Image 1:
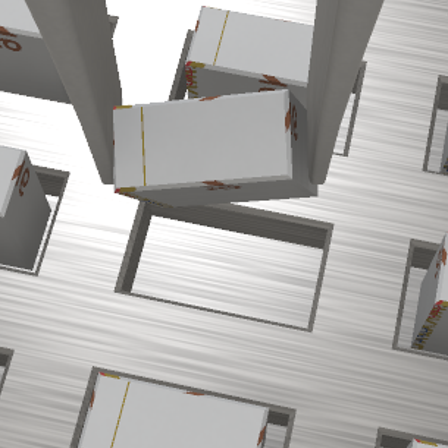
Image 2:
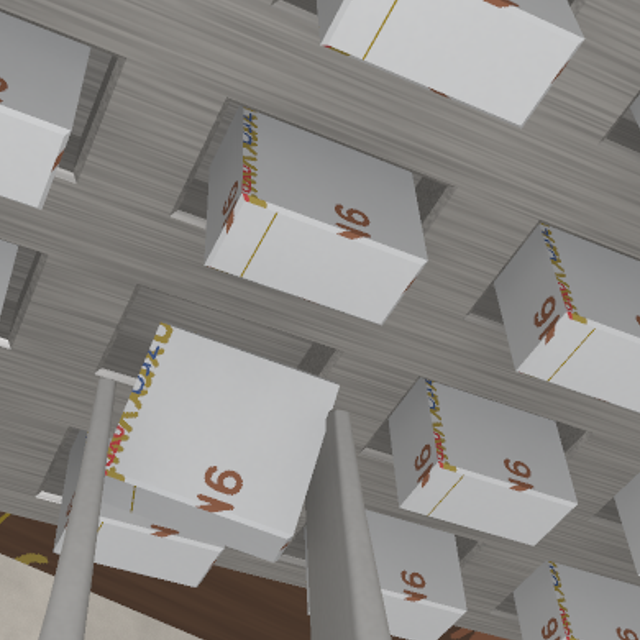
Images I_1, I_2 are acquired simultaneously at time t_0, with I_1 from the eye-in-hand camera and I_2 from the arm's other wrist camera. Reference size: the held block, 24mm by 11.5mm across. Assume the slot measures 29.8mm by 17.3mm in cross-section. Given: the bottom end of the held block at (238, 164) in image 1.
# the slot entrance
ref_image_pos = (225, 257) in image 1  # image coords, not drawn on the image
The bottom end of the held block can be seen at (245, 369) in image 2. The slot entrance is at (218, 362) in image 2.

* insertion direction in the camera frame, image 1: [0.00, 0.35, 0.94]
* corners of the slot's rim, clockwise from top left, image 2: (140, 289), (336, 353), (286, 427), (101, 372)
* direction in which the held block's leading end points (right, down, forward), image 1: [0.24, 0.00, 0.97]
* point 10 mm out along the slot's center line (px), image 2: (216, 413)
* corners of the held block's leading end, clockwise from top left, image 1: (164, 137), (312, 123), (315, 193), (167, 204)
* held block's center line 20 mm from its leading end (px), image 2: (195, 507)
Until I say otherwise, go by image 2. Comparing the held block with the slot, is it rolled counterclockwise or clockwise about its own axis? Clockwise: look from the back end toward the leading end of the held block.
counterclockwise
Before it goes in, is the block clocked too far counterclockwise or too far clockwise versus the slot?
counterclockwise
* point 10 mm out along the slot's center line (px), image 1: (224, 231)
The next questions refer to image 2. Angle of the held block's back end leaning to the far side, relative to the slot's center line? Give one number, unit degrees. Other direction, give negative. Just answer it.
18
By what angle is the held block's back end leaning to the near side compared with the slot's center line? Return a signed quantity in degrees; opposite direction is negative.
-18
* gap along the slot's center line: 11.2 mm
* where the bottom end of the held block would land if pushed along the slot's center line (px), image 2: (245, 312)
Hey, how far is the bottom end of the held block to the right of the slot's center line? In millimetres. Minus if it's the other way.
3.8
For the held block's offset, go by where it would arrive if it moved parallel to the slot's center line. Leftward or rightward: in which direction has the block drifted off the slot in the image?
Rightward
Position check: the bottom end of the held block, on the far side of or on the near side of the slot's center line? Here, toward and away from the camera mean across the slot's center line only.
near side
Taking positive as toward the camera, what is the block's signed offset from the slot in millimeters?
+9.9 mm
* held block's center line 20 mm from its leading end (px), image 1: (201, 143)
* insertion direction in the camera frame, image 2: [-0.01, -0.69, 0.73]
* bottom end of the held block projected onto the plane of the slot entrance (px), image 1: (238, 198)
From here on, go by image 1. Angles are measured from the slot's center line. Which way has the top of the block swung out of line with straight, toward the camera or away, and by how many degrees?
Toward the camera, 20°
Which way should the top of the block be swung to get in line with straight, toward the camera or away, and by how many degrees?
Away from the camera, 20°
